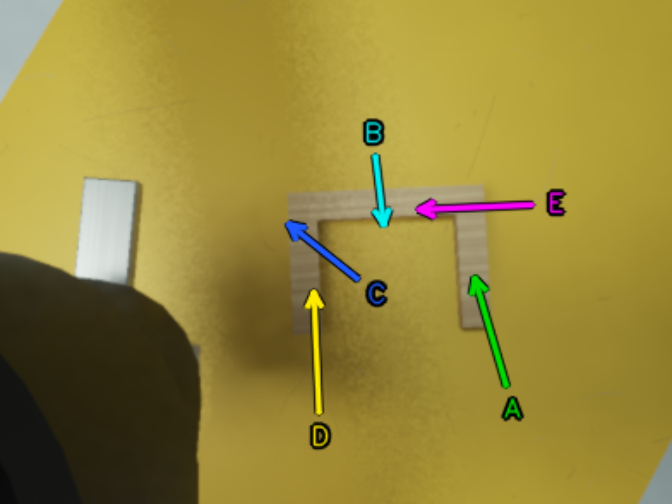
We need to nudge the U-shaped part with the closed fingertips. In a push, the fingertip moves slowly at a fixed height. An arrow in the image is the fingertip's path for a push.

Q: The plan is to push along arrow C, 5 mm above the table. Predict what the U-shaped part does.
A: It slides, and turns clockwise by about 10° (seen from above).
